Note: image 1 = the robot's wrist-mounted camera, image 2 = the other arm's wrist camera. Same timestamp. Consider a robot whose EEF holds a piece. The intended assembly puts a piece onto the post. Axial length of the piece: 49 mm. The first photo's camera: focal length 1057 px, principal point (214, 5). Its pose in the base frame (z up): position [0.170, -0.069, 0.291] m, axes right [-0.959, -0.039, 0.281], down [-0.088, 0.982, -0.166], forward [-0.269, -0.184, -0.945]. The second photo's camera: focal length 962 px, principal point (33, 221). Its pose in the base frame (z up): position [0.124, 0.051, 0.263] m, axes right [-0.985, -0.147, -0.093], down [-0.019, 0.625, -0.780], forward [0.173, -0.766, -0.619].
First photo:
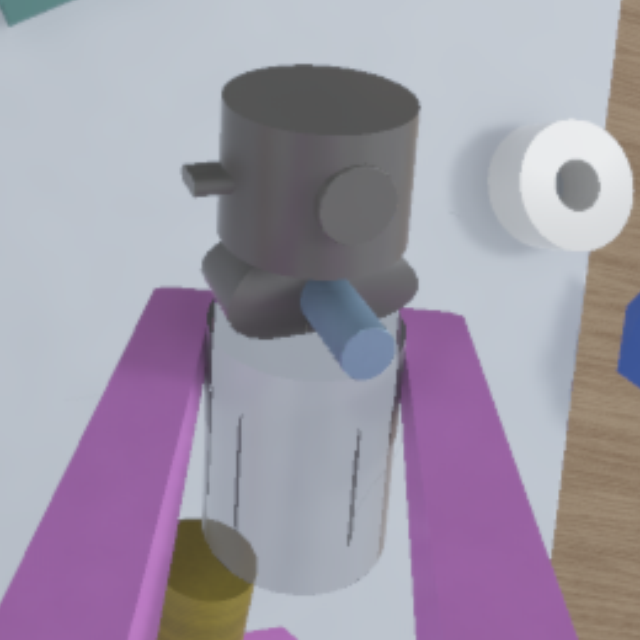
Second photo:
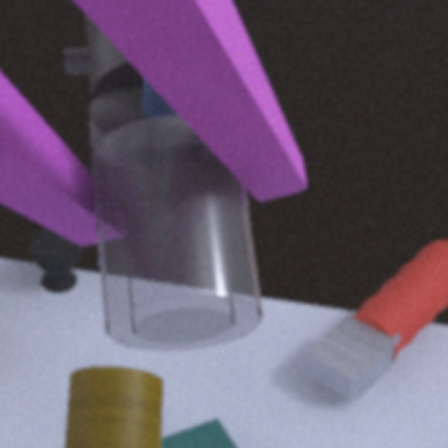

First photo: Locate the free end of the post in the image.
(204, 557)

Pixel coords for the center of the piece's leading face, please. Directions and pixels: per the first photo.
(292, 523)

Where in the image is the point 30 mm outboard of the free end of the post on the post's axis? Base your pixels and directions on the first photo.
(250, 317)

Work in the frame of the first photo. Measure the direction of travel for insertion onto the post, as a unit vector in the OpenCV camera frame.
[-0.16, 0.95, 0.25]

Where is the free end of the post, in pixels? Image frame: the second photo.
(116, 379)

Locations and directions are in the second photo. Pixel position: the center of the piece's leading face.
(183, 326)

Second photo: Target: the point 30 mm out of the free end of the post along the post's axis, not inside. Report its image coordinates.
(128, 170)

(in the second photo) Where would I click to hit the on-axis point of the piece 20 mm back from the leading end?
(168, 186)

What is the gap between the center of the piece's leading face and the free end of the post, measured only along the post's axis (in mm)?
6.5

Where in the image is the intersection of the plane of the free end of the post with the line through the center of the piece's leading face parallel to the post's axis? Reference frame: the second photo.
(182, 376)

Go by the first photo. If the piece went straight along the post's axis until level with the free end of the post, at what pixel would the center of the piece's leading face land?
(282, 572)

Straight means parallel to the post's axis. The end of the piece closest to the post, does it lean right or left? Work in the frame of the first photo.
It leans right.

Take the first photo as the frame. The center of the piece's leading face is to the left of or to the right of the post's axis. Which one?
Right

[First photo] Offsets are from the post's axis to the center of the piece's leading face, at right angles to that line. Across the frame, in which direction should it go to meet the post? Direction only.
left

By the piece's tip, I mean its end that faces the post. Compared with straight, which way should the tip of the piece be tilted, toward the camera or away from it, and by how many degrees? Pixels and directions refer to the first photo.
Toward the camera, 2.2°
